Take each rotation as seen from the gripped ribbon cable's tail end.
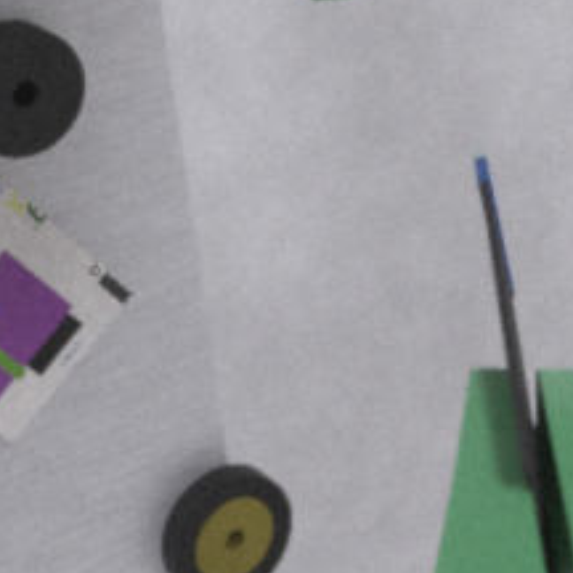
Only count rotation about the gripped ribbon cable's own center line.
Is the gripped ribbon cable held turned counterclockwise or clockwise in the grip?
counterclockwise
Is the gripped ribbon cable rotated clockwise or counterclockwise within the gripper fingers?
counterclockwise
